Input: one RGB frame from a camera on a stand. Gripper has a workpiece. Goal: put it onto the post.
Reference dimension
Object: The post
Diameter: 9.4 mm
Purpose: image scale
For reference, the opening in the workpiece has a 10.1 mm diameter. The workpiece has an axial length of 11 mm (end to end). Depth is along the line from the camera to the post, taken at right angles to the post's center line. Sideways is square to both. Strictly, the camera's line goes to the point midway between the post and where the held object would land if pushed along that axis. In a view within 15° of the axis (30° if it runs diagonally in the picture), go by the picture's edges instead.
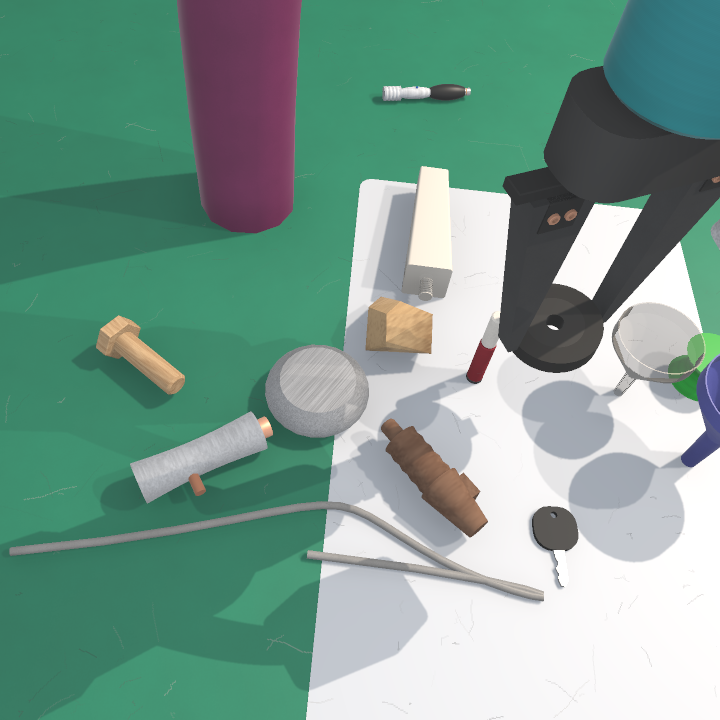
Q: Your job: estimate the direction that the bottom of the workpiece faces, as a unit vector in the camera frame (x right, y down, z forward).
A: [0.04, 0.49, 0.87]
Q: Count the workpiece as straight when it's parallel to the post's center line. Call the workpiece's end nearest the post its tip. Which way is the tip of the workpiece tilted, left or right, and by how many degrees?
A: Right, 5 degrees
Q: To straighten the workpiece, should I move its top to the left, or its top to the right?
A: Top to the right
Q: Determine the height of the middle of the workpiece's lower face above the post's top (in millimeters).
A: 10.0
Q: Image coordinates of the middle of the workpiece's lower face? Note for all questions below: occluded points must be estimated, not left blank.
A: (550, 332)
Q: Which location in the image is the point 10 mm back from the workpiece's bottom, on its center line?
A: (554, 323)
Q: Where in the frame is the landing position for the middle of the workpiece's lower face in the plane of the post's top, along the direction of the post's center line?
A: (545, 342)
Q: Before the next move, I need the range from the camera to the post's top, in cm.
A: 41.2 cm
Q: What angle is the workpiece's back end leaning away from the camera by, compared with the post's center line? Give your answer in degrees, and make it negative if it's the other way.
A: -6
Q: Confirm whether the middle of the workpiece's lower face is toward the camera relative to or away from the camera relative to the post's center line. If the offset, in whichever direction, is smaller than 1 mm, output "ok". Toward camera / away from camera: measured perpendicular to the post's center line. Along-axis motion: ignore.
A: toward
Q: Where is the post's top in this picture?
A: (499, 316)
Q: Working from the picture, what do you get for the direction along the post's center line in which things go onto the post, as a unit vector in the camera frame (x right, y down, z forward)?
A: [-0.08, 0.54, 0.84]
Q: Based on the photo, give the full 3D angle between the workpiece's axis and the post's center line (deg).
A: 8
